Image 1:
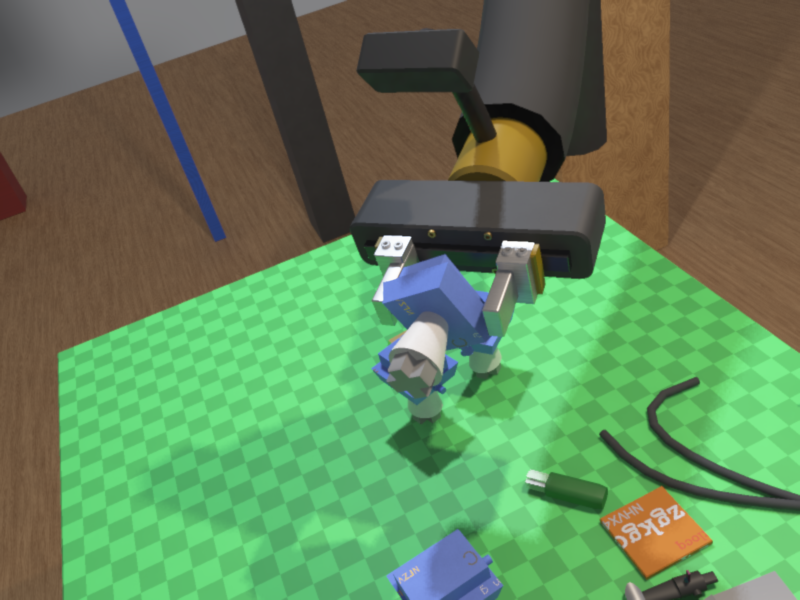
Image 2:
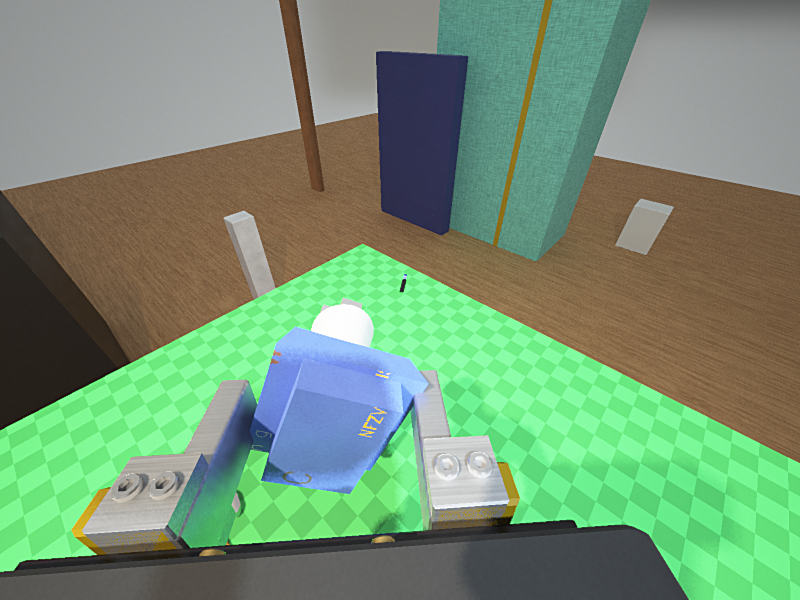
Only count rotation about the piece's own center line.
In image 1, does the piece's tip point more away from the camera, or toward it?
Toward

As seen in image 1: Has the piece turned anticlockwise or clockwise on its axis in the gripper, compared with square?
Anticlockwise

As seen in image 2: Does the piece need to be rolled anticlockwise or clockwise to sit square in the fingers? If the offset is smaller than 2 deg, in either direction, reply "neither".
Anticlockwise
